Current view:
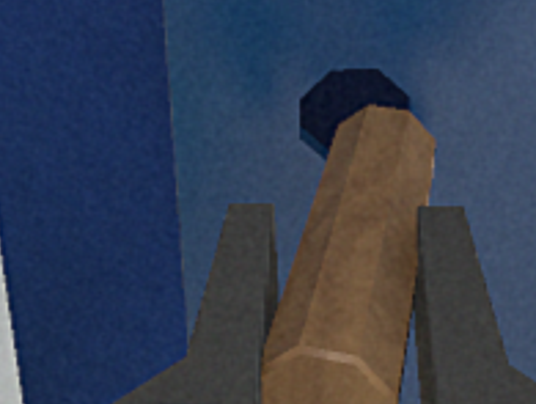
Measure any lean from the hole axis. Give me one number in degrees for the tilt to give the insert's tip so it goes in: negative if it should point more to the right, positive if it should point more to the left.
+11.9°
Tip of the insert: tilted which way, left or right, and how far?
11.9° to the right
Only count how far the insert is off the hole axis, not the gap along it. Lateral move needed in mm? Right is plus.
-3.8 mm
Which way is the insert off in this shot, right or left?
It's off to the right.
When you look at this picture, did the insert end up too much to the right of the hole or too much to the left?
right
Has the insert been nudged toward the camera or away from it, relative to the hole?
Away from it
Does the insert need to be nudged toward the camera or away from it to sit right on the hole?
Toward it
